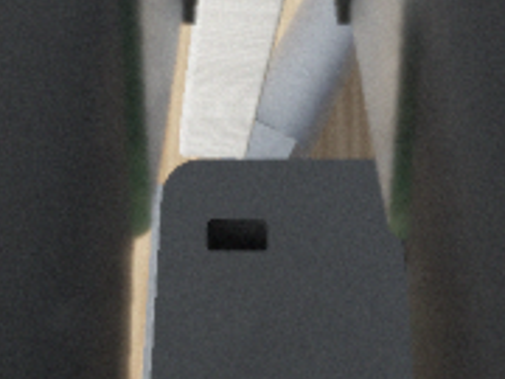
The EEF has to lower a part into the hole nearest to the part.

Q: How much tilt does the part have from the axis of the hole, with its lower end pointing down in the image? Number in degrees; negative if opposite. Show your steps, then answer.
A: Lower end at (213, 141)
30 mm back along its center line: (231, 44)
If it were straight, that would be at (204, 69)
The difference has a component of 26.2 px up in the image
At about 7.18 px/mm, that's 26.2 / 7.18 = 3.6 mm
Its tail end leans asin(3.6 / 30) = 7° that way, so its lower end points down in the image
Final answer: +7

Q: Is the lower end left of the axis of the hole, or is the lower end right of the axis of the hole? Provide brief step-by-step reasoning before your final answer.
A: Lower end at (213, 141), hole at (237, 235)
Gap along the axis ≈ 38.2 mm
Pushed straight in, it lands at (221, 204)
Its miss has a component of 16.4 px left
Scale that way ≈ 5.29 px/mm
Offset = 16.4 / 5.29 = 3.1 mm
Final answer: left

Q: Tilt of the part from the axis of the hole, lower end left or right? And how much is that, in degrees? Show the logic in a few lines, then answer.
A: Lower end at (213, 141)
30 mm back along its center line: (231, 44)
If it were straight, that would be at (204, 69)
The difference has a component of 25.5 px right
At about 7.53 px/mm, that's 25.5 / 7.53 = 3.4 mm
Its tail end leans asin(3.4 / 30) = 7° that way, so its lower end points left
Final answer: left, 7 degrees

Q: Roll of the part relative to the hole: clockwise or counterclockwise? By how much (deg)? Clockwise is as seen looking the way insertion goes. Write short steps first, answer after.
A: Across its lower end, its midline runs from (179, 140) to (247, 142)
Matched to the hole, that would run from (179, 140) to (247, 142)
So it's rolled about 0°
Final answer: 0 degrees

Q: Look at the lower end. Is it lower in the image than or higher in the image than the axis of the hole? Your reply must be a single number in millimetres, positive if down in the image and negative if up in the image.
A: -5.5

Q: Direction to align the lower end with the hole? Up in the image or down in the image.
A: down
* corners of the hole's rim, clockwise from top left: (206, 218), (268, 218), (268, 251), (205, 251)
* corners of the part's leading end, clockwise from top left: (180, 125), (247, 127), (247, 158), (178, 155)
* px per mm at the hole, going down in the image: 5.7
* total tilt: 10 degrees
